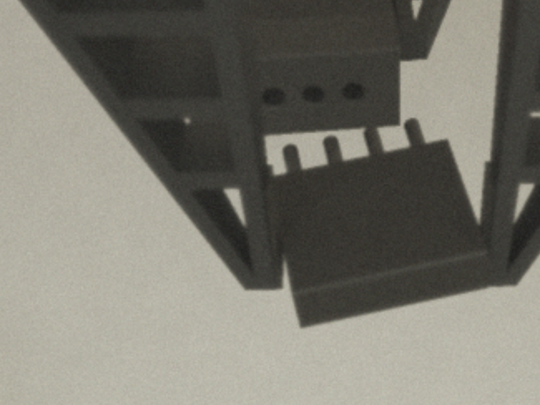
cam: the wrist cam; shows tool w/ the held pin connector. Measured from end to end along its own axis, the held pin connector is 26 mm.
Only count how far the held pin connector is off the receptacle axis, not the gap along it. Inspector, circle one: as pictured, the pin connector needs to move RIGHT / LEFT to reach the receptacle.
Left
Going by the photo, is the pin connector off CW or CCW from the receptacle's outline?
It's off 5.4° CCW.
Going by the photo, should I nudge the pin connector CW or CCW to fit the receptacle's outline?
Nudge it 5.4° CW.
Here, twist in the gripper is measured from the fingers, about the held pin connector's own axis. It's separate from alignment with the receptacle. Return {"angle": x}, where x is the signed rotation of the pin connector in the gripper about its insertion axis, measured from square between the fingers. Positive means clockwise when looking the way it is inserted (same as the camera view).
{"angle": -5.4}
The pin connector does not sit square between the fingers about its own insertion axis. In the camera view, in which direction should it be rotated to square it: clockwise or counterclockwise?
Clockwise
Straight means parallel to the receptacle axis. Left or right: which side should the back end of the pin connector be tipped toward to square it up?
Left
